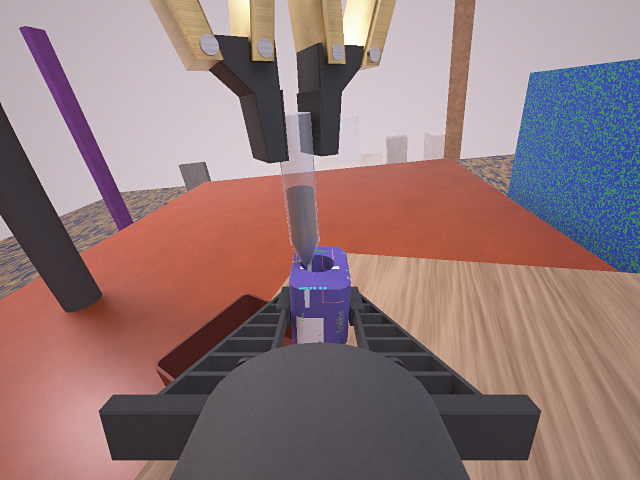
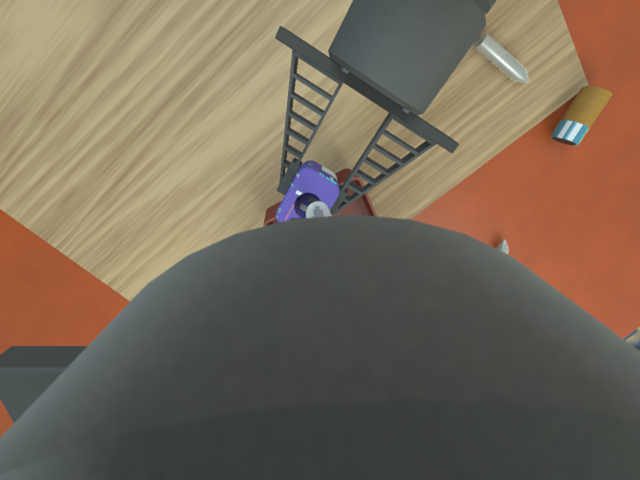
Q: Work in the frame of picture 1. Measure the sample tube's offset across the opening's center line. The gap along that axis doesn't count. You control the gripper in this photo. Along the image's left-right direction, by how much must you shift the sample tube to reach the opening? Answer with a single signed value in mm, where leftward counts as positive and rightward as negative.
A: -4.8 mm
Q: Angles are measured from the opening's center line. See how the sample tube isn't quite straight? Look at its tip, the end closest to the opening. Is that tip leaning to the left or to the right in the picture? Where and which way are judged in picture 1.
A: Right
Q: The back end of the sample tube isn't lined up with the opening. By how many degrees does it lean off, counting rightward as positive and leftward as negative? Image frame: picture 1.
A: -4°
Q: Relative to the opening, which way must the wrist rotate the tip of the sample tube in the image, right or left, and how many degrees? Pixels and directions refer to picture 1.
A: Left, 4 degrees
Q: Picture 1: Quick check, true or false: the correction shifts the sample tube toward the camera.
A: False
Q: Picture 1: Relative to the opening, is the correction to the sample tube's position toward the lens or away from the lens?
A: Away from the lens
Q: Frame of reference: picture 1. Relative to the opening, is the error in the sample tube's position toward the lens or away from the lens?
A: Toward the lens
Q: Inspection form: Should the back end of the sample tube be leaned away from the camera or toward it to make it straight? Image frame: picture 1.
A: The back end should be leaned 3° away from the camera.
